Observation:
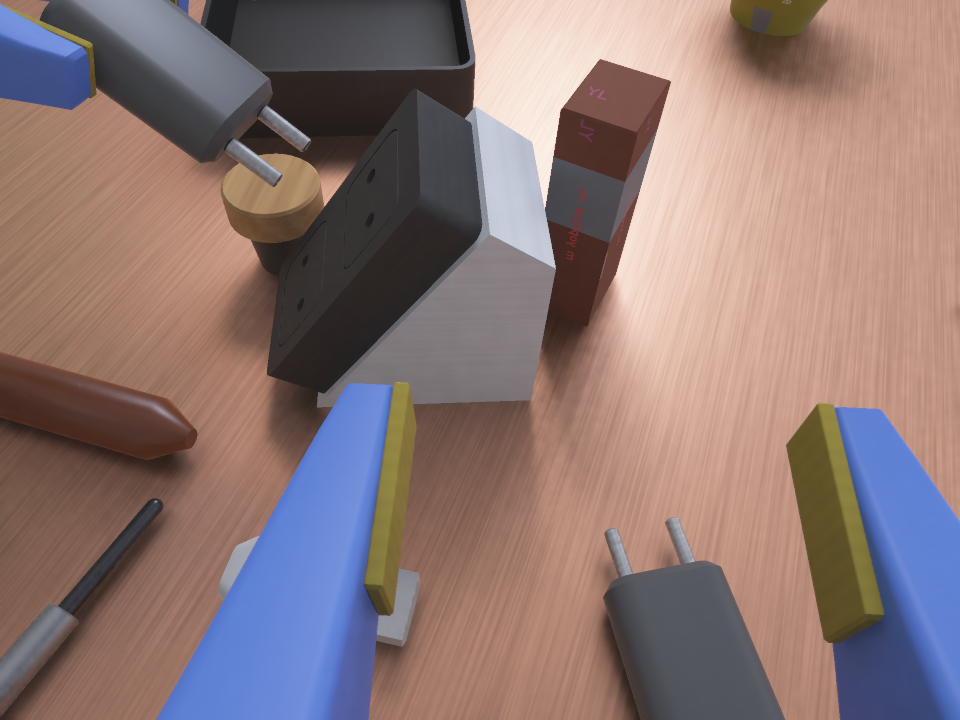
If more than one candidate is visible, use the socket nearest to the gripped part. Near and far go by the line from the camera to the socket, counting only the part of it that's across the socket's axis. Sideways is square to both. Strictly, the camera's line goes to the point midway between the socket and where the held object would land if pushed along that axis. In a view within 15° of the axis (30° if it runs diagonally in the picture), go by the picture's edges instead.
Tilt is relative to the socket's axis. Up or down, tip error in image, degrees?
Down 11°
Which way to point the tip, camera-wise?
Away from the camera.
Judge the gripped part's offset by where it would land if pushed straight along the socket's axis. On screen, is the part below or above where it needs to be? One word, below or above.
below
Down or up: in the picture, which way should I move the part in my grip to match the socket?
up
